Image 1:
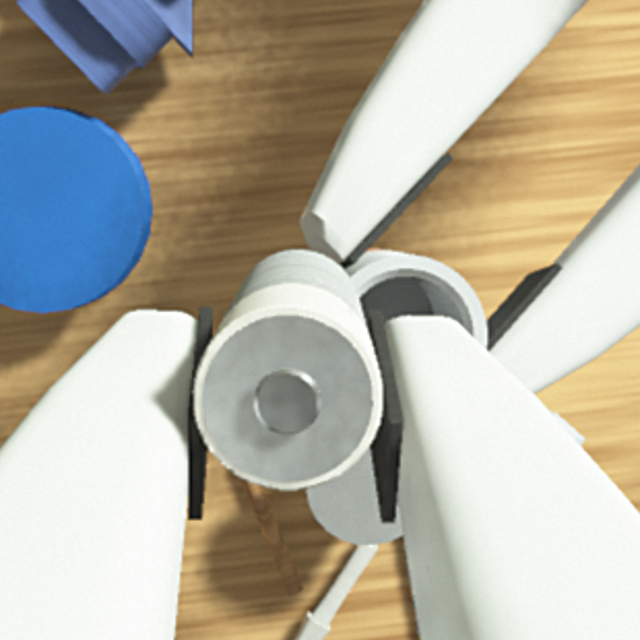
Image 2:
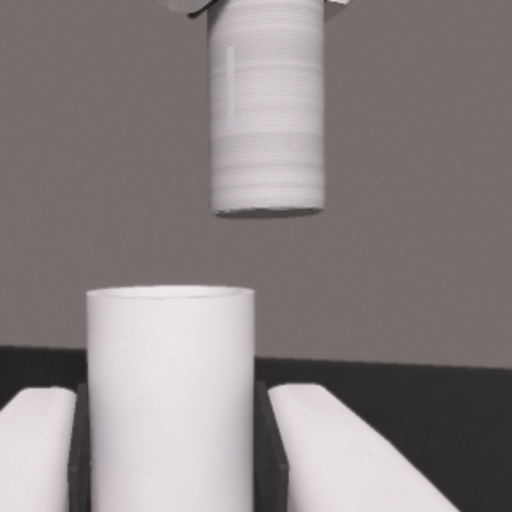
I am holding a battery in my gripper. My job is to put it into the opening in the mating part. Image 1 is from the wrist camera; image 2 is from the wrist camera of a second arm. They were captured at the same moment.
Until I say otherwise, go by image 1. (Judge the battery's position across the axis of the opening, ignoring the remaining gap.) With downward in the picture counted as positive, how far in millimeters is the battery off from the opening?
-3.8 mm
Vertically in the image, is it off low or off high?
High
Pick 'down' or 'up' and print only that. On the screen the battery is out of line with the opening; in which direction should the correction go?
down
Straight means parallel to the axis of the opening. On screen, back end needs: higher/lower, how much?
Higher, 4°
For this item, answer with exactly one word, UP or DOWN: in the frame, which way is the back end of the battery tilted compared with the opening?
DOWN
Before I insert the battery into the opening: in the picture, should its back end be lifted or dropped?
Lifted
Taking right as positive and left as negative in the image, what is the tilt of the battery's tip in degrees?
3°
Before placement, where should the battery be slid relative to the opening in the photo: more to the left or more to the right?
It should be slid more to the right.
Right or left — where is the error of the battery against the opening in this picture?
Left
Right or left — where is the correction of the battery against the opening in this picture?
Right
